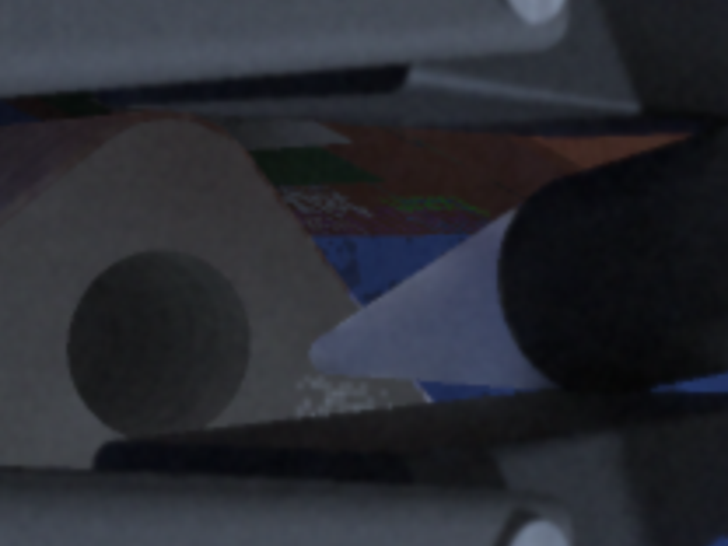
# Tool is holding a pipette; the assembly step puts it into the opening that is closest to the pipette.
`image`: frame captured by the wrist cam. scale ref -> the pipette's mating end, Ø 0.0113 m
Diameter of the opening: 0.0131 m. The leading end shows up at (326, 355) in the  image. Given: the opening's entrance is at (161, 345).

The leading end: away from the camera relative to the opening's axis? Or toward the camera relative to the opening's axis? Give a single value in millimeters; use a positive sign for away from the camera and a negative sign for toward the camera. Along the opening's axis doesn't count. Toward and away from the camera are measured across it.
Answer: 0.2

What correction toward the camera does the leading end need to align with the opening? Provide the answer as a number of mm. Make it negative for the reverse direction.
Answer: 0.2

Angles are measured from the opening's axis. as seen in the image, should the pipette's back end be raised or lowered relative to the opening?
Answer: it should be lowered.

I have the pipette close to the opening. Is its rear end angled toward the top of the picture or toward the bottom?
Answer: Top

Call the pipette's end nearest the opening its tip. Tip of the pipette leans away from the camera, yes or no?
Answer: No

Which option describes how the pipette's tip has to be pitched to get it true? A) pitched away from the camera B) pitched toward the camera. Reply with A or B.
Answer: A
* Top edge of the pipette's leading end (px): (325, 337)
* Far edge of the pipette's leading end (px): (342, 356)
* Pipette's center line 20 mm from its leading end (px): (532, 301)
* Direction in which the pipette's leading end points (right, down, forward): [-0.74, 0.19, 0.65]
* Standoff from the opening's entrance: 21.8 mm
